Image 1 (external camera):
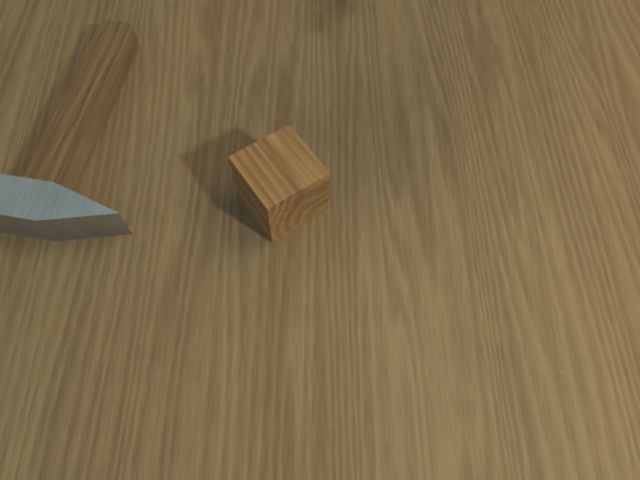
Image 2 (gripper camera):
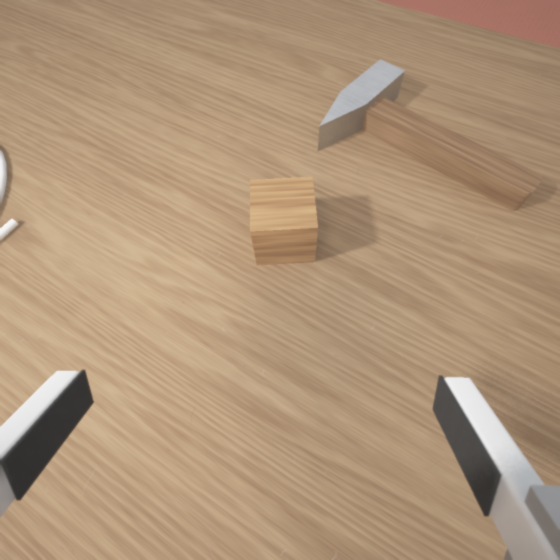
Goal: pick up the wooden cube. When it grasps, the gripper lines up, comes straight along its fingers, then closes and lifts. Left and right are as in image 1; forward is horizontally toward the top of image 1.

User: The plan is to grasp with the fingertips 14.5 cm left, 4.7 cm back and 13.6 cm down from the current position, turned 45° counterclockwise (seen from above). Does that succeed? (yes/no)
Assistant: no
